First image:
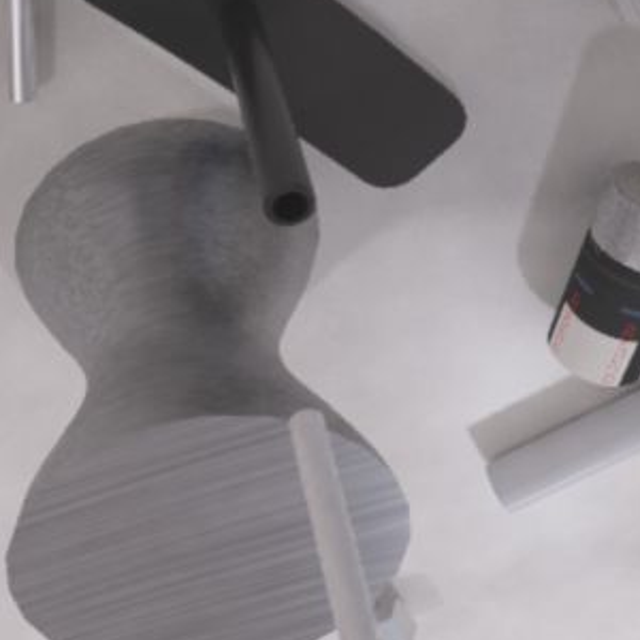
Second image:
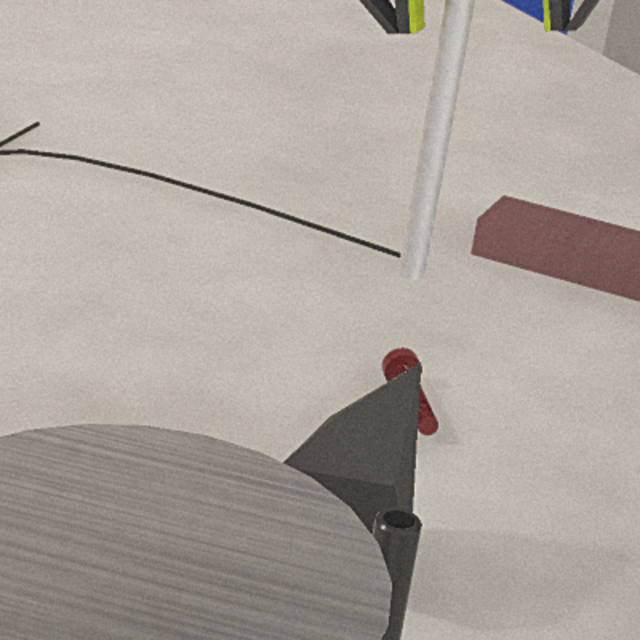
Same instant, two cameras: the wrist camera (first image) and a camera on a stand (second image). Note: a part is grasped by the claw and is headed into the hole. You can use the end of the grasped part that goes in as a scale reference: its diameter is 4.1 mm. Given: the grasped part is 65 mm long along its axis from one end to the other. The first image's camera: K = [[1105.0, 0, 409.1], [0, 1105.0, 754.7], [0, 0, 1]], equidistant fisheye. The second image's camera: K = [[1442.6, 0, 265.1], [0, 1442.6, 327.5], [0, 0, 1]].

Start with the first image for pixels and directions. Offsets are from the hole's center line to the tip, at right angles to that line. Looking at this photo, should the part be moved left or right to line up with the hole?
It should be moved right.
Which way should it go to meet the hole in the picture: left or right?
Right
